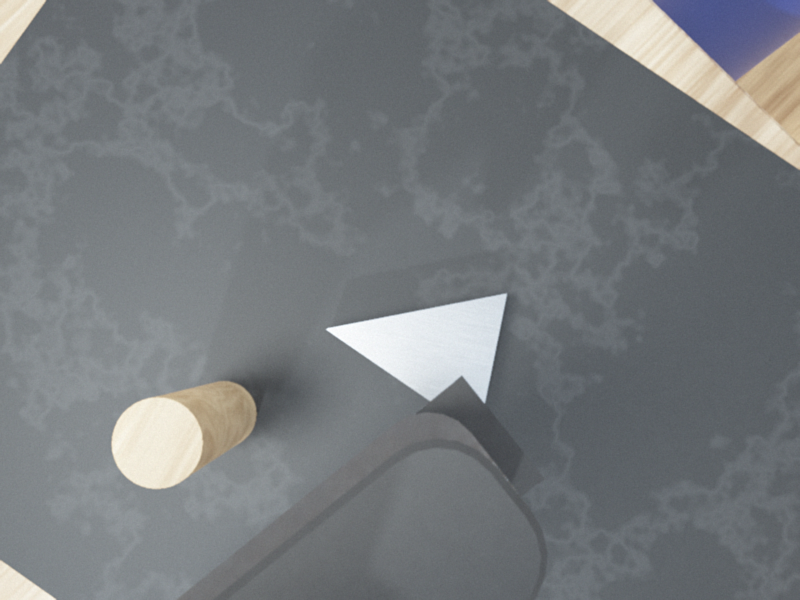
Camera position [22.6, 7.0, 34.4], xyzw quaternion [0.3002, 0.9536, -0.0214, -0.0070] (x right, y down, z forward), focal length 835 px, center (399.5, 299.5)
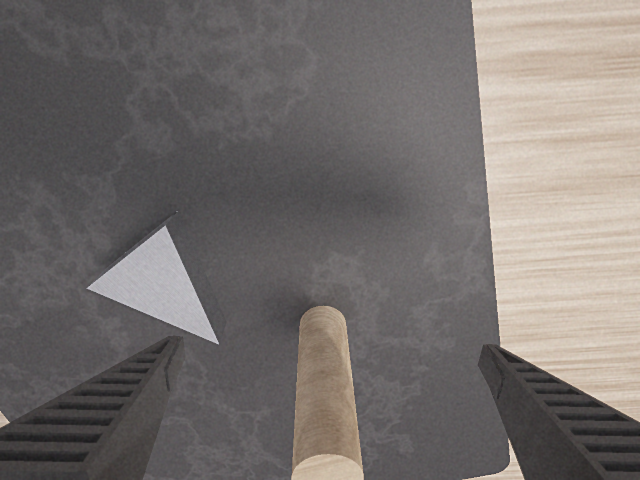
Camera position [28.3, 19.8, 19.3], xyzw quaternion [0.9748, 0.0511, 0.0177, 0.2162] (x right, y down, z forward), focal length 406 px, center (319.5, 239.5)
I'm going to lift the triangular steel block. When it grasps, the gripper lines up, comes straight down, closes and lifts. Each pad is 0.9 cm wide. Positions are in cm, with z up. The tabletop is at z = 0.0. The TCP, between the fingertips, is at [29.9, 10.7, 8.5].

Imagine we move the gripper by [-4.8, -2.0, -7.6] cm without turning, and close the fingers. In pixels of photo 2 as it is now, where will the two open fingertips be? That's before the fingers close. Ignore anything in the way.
[133, 272] and [326, 278]

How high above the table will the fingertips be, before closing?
0.9 cm

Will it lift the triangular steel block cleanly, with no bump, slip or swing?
No.

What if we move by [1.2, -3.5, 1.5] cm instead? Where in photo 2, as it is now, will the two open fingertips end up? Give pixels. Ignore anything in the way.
[212, 460] and [503, 465]

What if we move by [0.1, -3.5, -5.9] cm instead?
[223, 324] and [420, 329]

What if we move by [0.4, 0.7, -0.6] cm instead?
[200, 320] and [490, 328]
